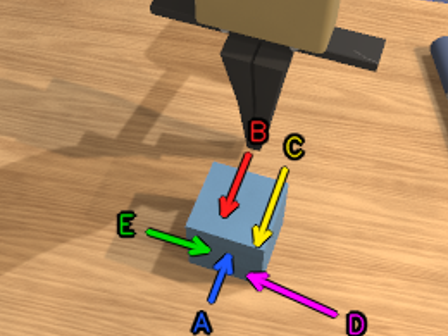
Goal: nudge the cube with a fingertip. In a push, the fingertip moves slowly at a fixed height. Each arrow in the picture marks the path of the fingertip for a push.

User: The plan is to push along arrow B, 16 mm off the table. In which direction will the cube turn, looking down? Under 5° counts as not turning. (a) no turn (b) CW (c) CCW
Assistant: c
